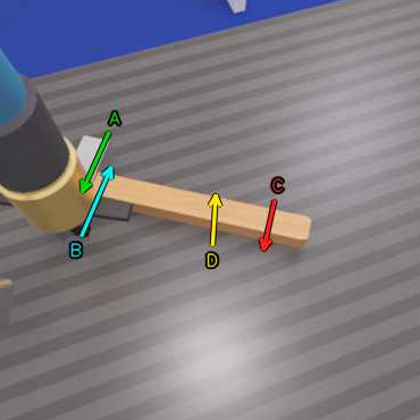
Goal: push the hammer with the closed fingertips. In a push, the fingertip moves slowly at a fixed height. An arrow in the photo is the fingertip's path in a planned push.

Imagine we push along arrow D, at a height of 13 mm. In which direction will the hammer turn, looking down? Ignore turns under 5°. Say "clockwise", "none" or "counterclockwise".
counterclockwise
